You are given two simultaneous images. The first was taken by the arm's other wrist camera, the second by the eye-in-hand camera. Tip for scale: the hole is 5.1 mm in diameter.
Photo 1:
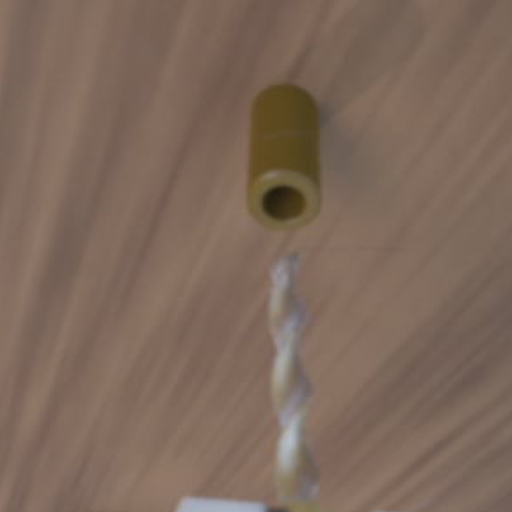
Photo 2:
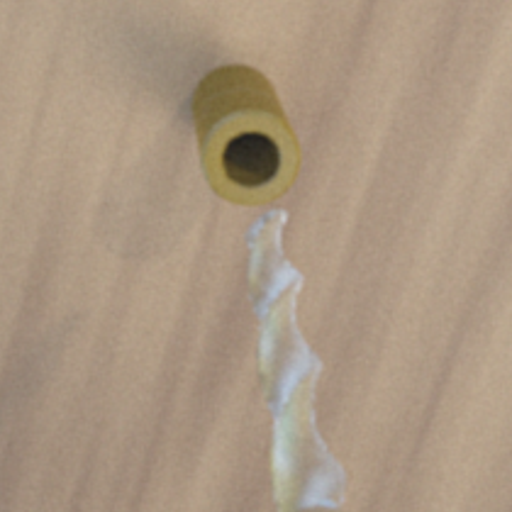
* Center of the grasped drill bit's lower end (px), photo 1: (284, 262)
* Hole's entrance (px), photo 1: (283, 204)
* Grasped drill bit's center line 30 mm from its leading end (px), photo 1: (298, 494)
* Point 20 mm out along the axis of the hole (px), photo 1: (282, 336)
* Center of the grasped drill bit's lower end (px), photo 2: (265, 225)
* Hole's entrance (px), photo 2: (251, 160)
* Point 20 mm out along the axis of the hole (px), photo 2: (281, 257)
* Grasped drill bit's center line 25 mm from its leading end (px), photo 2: (302, 445)
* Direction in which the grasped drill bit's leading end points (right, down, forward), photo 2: [0.03, -0.28, 0.96]
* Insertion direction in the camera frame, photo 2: [0.00, -0.19, 0.98]
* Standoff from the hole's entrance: 10.9 mm
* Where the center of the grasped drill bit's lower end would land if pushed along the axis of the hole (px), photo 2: (251, 176)
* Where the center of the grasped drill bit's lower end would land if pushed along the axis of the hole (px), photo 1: (285, 193)
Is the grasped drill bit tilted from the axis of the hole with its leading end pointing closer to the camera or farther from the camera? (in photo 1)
Farther
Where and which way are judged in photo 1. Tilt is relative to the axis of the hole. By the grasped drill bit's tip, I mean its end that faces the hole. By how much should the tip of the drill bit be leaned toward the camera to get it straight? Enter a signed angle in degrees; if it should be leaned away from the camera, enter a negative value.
5°
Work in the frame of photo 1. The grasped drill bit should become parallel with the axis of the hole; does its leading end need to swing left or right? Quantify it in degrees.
Right, 3 degrees
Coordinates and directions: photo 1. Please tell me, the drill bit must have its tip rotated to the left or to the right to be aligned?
To the right.
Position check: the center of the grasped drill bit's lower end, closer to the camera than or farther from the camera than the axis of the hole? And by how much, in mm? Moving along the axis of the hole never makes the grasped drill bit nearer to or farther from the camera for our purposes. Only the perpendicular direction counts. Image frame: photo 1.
Closer, 1.5 mm
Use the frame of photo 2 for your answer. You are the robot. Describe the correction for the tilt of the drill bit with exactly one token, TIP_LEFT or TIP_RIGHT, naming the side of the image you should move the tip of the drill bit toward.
TIP_LEFT
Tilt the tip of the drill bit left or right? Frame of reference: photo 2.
Left
